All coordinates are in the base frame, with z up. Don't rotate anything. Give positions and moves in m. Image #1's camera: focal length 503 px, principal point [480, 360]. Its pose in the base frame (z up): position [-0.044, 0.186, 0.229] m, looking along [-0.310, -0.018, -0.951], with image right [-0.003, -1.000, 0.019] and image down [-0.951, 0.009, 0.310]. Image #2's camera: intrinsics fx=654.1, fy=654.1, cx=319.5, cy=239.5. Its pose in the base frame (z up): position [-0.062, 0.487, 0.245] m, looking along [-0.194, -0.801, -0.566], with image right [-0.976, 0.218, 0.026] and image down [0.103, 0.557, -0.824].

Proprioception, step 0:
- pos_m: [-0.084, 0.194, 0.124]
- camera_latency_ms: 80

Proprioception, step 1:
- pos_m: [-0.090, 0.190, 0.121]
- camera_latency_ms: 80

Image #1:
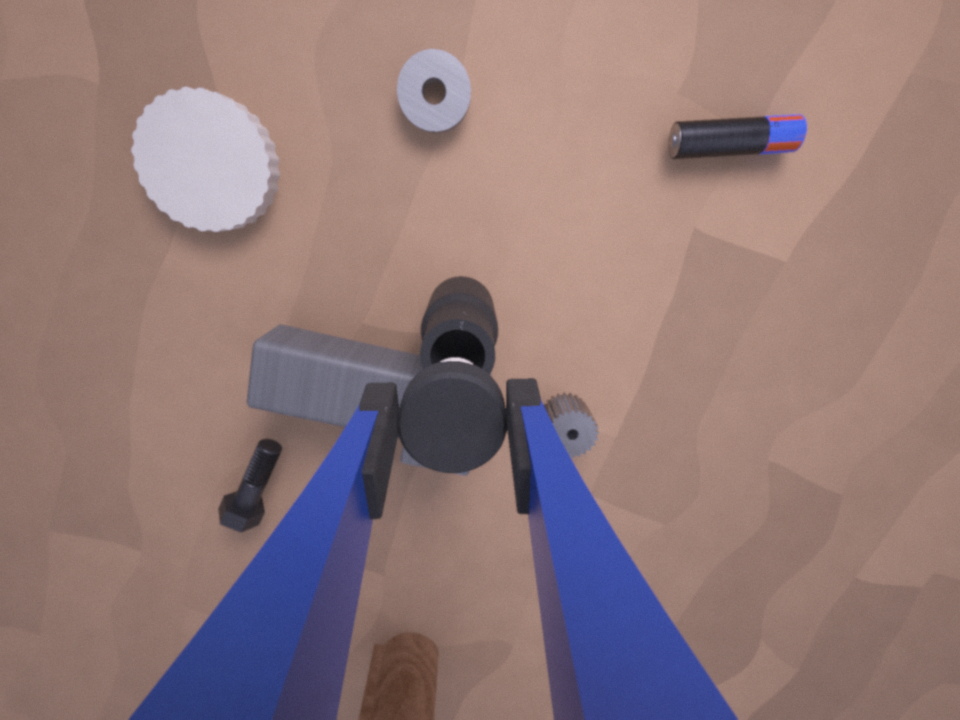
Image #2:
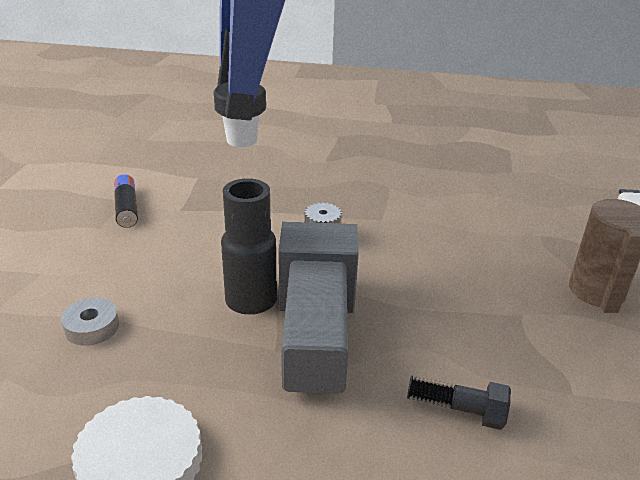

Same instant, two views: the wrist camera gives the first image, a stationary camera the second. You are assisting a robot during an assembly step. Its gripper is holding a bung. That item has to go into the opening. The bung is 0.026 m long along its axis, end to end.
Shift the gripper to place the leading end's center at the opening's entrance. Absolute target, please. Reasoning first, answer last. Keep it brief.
Now at [-0.090, 0.190, 0.121]
Move by [-0.001, 0.000, -0.028]
x: -0.090 - 0.001 = -0.091
y: 0.190 + 0.000 = 0.190
z: 0.121 - 0.028 = 0.093
Answer: [-0.091, 0.190, 0.093]
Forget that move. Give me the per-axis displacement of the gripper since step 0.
[-0.006, -0.004, -0.003]
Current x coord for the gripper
-0.090
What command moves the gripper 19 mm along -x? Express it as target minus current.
[-0.019, 0.000, 0.000]
